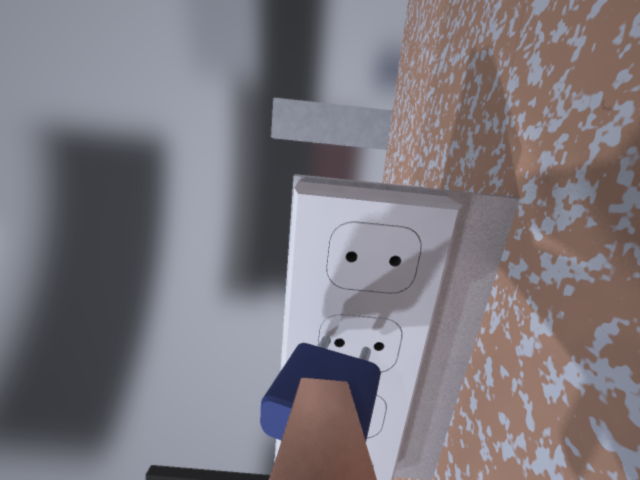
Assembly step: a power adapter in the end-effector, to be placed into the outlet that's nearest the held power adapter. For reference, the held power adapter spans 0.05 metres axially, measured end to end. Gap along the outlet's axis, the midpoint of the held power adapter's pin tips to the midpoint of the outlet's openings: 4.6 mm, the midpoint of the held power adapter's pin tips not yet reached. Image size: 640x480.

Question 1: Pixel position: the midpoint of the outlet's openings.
(359, 344)
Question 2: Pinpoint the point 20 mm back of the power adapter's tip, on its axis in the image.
(334, 372)
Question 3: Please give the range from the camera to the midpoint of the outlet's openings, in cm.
16.3 cm
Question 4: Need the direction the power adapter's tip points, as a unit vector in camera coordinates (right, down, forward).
[0.31, -0.30, 0.90]
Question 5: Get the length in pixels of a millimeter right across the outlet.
2.1
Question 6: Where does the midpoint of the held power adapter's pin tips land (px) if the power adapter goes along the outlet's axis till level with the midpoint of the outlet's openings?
(345, 338)
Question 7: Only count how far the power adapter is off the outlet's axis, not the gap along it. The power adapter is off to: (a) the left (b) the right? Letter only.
a
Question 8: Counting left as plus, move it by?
-5.9 mm
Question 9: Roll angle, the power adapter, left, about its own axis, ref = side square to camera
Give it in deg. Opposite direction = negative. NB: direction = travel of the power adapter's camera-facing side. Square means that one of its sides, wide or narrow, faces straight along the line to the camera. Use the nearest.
12
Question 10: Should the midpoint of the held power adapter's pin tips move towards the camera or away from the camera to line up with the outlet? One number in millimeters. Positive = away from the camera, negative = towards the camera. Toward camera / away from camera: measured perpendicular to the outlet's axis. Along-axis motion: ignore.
4.3
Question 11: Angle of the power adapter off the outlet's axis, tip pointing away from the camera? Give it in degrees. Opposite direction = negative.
4
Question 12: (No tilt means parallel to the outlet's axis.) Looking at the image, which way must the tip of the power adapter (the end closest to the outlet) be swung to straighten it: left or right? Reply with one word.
left
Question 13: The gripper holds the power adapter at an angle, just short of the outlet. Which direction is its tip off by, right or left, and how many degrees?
Right, 17 degrees
